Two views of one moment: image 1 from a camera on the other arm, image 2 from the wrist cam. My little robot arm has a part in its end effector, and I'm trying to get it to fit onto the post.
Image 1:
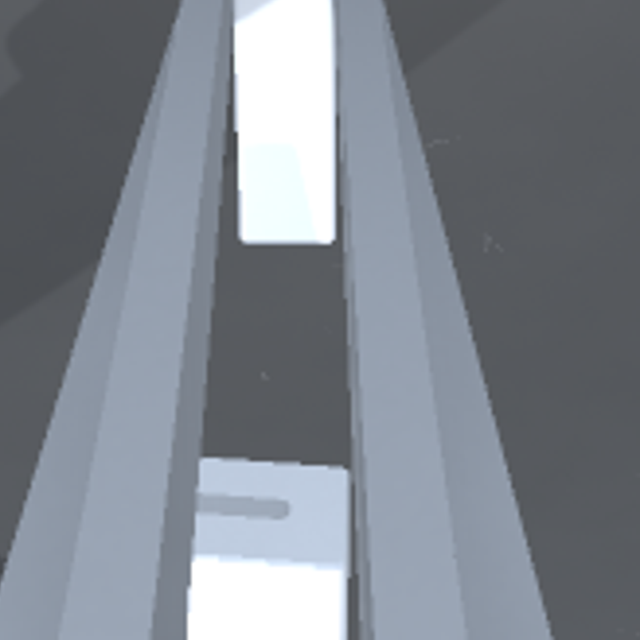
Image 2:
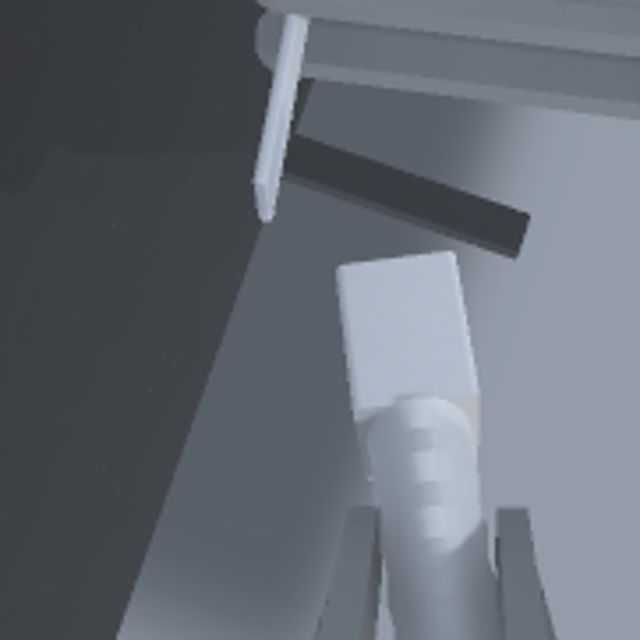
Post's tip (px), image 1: (287, 239)
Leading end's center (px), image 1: (234, 505)
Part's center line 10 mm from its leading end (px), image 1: (234, 605)
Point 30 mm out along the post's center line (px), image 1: (291, 459)
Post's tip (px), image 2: (262, 203)
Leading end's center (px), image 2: (399, 302)
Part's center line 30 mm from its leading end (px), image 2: (436, 554)
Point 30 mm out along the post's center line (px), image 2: (219, 429)
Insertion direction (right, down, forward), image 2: [0.10, -0.89, 0.44]
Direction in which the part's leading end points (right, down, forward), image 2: [-0.14, -0.89, 0.44]
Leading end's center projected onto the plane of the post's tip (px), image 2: (412, 198)
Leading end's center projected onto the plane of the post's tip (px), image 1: (230, 390)
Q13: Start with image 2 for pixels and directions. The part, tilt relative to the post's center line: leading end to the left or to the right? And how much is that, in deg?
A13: Left, 13°
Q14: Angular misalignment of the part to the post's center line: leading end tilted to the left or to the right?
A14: Left
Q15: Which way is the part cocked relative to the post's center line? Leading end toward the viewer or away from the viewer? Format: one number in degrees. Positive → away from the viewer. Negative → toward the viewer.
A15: 3
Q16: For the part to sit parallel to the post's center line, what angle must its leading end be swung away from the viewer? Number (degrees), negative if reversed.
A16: -3
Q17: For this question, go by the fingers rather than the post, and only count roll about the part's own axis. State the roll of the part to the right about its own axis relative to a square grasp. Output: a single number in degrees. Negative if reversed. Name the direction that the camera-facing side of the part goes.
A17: 0
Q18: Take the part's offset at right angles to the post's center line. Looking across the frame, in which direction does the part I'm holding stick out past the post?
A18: To the right.
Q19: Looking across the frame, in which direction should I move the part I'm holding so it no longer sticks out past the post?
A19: To the left.
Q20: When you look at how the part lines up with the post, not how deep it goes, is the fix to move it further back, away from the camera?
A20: Yes
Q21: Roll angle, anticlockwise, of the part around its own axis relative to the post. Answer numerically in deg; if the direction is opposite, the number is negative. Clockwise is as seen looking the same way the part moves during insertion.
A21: 4
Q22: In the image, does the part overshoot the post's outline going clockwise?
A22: No.
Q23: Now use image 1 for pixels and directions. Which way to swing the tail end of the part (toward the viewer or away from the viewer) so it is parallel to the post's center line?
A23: Away
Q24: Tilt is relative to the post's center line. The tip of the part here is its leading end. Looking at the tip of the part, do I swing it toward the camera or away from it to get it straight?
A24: Toward
